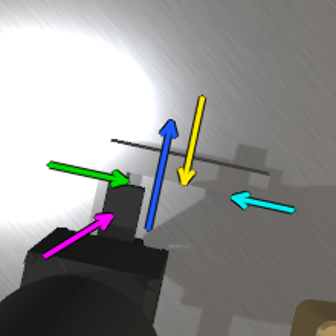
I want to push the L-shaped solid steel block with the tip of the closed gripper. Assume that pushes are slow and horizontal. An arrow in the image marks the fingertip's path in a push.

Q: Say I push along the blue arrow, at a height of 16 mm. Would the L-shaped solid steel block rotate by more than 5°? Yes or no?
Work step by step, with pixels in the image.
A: The push goes from (148, 228) to (171, 122).
In the image, it goes mostly up.
The center of mass is at (157, 185).
The push's line passes through the center of mass.
Pushing up, through the center of mass, slides it with almost no turn.
Answer: No
